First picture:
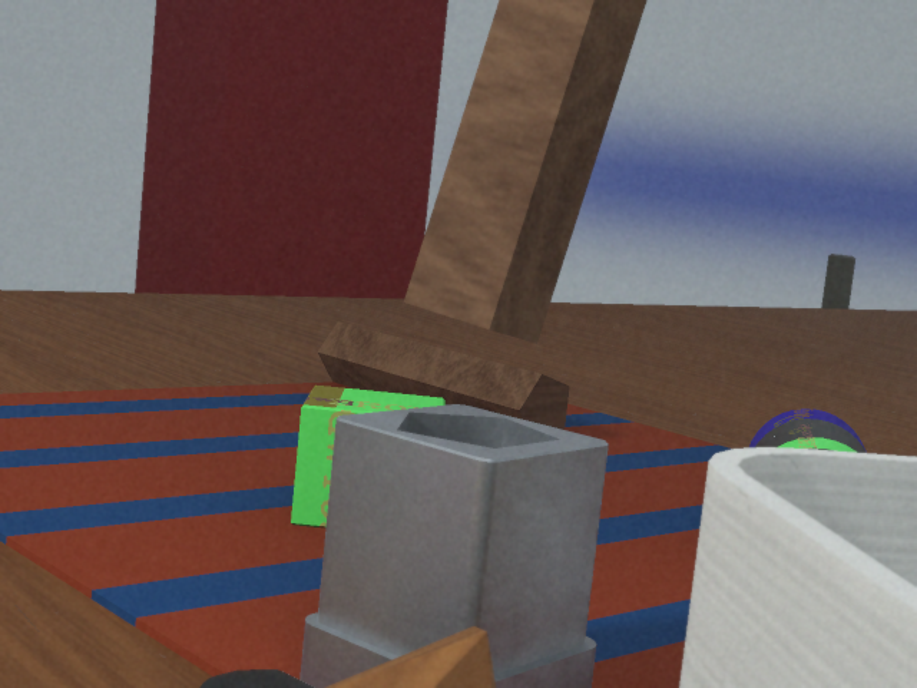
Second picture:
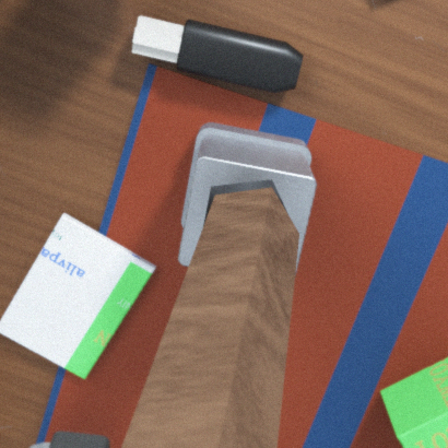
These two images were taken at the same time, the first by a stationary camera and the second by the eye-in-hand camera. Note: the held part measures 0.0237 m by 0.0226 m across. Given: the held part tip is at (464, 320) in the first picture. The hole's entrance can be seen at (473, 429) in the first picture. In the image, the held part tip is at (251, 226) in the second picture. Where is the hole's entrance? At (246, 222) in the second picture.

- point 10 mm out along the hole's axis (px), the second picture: (246, 234)
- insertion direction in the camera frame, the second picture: [0.01, -0.26, 0.97]
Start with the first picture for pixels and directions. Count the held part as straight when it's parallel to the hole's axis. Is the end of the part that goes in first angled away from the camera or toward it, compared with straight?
toward
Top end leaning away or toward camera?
away
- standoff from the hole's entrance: 18.4 mm
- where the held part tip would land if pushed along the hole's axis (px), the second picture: (250, 205)
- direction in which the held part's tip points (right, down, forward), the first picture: [-0.30, 0.95, 0.03]
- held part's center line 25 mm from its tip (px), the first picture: (510, 173)
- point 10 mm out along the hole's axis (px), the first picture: (479, 370)
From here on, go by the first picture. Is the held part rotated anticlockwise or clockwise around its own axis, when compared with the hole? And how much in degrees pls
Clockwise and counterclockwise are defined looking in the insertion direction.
4° anticlockwise
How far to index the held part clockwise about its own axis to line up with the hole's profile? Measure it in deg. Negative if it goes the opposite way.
4
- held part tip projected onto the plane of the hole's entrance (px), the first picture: (452, 431)
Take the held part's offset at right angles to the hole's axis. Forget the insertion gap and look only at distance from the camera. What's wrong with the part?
Too close to the camera.
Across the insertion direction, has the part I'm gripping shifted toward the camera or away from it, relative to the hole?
It has shifted toward the camera.
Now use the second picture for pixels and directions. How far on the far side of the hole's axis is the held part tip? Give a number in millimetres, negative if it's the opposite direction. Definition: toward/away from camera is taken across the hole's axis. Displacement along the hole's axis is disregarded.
-5.0
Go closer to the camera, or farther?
Farther.
